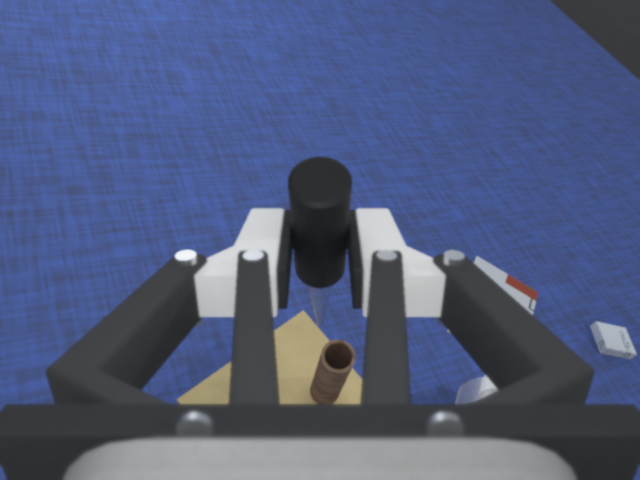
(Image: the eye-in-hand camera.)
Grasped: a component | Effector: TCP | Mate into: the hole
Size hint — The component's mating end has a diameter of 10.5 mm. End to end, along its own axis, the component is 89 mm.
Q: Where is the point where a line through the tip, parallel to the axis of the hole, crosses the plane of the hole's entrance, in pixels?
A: (312, 349)
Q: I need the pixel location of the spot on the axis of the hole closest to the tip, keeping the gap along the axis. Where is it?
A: (348, 331)
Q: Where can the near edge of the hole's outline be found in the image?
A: (334, 368)
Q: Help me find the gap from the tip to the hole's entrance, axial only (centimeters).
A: 2.67 cm
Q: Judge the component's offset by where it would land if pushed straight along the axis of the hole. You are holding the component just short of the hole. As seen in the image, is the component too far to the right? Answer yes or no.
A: No
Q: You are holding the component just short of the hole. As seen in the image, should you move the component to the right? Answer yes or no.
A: Yes
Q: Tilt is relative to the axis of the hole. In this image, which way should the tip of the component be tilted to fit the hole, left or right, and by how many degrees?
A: Left, 6 degrees
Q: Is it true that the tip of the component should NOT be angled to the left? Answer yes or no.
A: no
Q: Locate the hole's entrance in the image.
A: (338, 355)
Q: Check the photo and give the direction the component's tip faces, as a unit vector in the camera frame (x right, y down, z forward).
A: [0.00, 0.52, 0.86]
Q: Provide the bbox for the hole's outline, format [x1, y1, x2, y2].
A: [324, 342, 352, 369]
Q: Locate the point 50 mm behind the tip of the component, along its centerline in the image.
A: (320, 258)
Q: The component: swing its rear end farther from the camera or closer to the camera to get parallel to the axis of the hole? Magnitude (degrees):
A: farther, 3 degrees
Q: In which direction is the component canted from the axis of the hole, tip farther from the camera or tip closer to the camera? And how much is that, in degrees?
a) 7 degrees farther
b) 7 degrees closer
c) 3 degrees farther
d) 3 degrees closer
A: c
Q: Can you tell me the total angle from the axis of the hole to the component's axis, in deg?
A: 6 degrees
